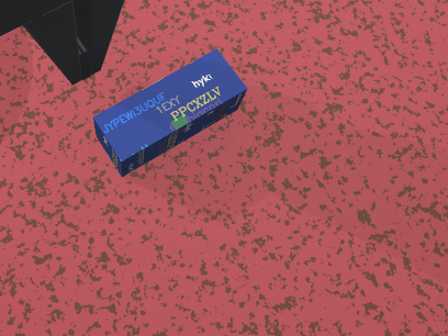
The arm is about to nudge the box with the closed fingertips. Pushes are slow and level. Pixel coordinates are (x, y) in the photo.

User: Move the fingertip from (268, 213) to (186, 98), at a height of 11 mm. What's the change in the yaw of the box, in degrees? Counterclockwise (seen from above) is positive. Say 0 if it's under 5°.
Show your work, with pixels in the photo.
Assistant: In the photo, it goes mostly up.
The center of mass is at (169, 113).
The push's line passes right of the center of mass.
Pushing up, right of the center of mass, turns it counterclockwise.
Answer: 25
